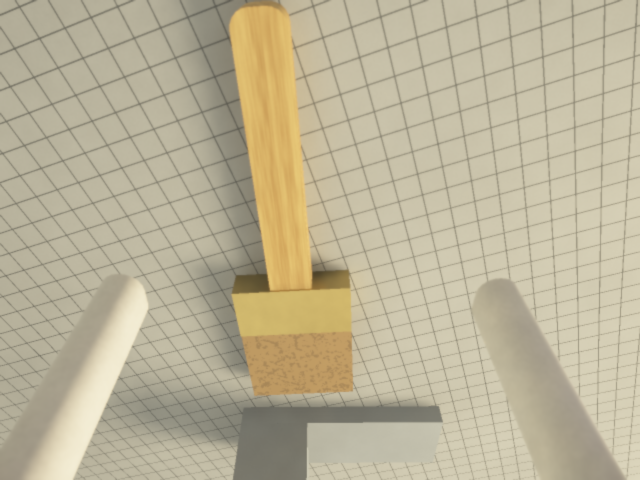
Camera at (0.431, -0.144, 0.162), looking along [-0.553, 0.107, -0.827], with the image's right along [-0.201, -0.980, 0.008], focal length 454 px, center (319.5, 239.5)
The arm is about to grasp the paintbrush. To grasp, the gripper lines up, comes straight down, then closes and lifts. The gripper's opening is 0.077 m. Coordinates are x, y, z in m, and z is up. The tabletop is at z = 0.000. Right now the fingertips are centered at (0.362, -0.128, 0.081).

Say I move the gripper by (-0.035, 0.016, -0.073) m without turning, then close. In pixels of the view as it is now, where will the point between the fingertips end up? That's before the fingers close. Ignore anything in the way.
(292, 245)

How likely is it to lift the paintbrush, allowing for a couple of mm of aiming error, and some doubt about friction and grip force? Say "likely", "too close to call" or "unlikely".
likely

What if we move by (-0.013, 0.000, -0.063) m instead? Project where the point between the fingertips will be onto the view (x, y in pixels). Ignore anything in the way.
(320, 207)
